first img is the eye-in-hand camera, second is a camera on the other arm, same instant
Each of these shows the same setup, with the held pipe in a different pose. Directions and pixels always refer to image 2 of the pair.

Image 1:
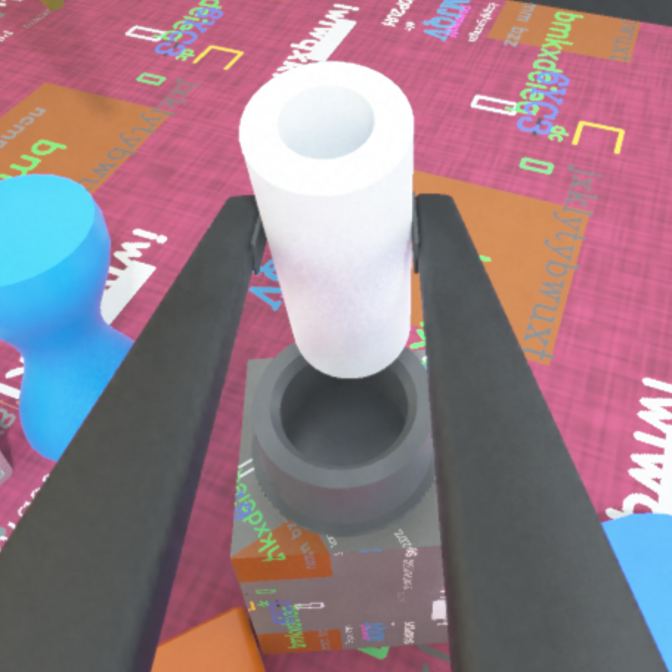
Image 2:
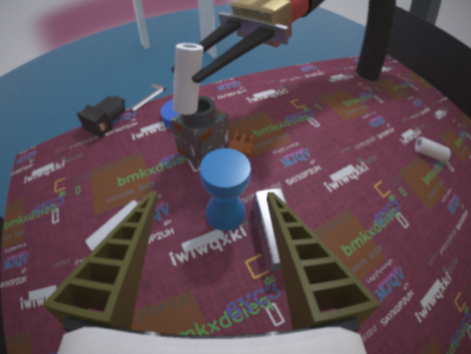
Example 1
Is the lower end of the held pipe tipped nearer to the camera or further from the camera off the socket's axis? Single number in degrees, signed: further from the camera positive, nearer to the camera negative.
-7

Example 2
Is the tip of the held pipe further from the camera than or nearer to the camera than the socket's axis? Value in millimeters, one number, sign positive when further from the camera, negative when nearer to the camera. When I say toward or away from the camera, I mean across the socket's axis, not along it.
-9.5

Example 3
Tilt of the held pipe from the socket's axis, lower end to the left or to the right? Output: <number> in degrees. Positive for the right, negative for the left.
-11

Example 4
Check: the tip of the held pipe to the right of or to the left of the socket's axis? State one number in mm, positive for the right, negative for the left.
-14.9
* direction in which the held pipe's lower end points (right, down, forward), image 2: [-0.11, 0.75, 0.65]

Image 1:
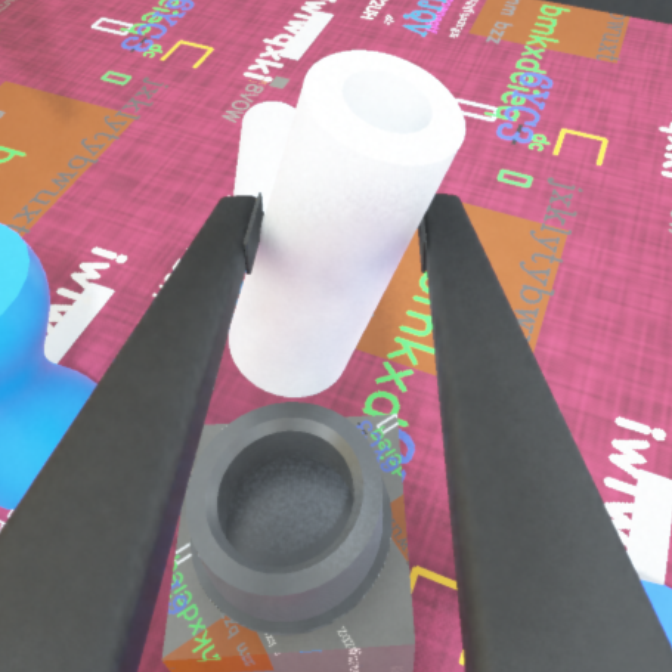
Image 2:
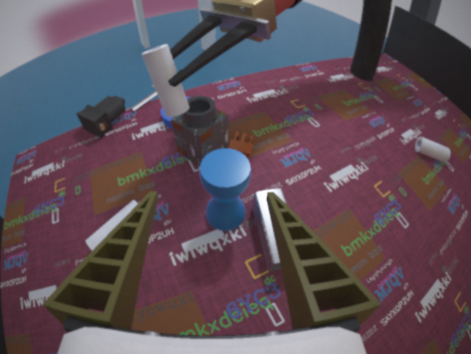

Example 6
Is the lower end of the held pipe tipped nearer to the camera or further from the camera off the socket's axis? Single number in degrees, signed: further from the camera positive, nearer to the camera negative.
-15

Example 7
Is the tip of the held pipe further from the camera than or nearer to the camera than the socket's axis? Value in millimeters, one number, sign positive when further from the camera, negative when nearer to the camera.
-17.6

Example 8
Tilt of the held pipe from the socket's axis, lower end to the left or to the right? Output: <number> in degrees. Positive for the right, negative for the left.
10

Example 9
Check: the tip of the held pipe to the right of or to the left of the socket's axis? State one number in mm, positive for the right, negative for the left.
-23.3
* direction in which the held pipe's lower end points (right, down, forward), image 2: [0.27, 0.77, 0.58]
